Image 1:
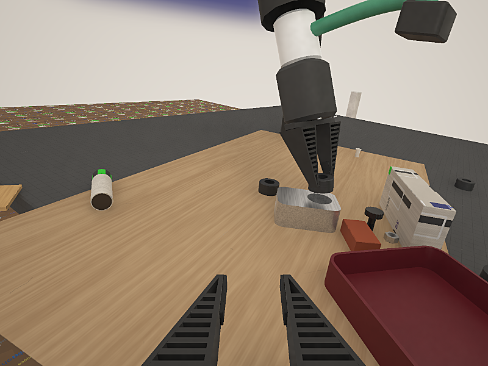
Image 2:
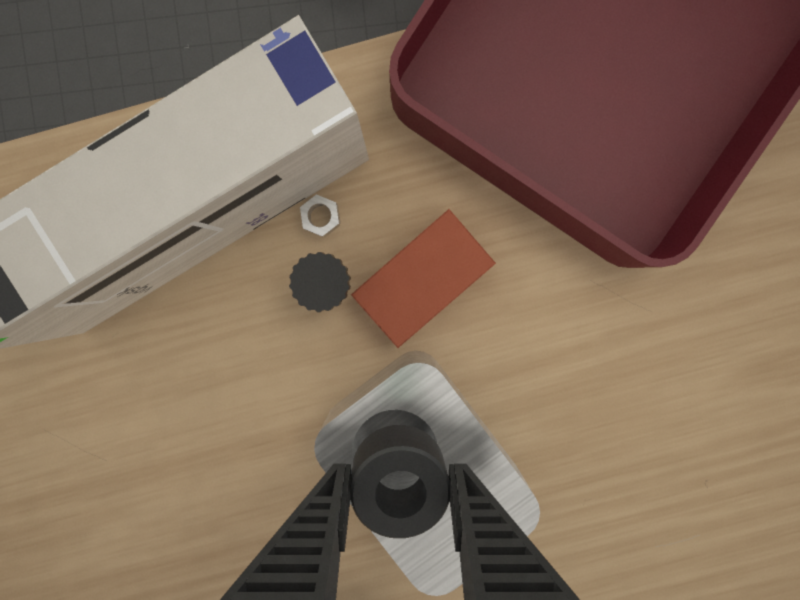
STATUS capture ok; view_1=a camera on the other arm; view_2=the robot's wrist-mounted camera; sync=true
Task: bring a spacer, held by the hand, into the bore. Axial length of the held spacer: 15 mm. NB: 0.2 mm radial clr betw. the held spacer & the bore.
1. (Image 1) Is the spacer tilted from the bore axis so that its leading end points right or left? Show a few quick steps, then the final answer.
Leading end at [320, 189]
10 mm back along its center line: [321, 180]
If it were straight, that would be at [322, 180]
The difference has a component of 1.3 px left
At about 0.92 px/mm, that's 1.3 / 0.92 = 1.4 mm
Its rear end leans asin(1.4 / 10) = 8° that way, so its leading end points right
Answer: right
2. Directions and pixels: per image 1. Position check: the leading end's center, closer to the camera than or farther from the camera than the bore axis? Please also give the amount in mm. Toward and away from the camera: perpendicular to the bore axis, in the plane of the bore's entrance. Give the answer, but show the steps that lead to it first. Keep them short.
Image 1: leading end at [320, 189], bore at [319, 198]
Image 2: leading end at [398, 468], bore at [395, 452]
Let g be the gap along the axis, d the offset away from image 1's camera, and s the offset to the right in image 1
s ≈ -1.0 mm
In image 1 it looks 10.6 mm out along the axis: 0.92 g + 0.39 d = 10.6
In image 2 it looks 1.1 mm across the axis (right is positive): -0.9 d - 0.44 s = 1.1
Solving: g = 11.8 mm, d = -0.7 mm
Answer: closer, 0.7 mm
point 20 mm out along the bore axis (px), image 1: [323, 182]
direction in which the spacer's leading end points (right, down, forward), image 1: [0.02, 0.95, 0.32]
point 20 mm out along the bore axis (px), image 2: [394, 476]
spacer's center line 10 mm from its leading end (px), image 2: [400, 485]
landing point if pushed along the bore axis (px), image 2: [398, 454]
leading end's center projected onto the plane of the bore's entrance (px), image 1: [318, 198]
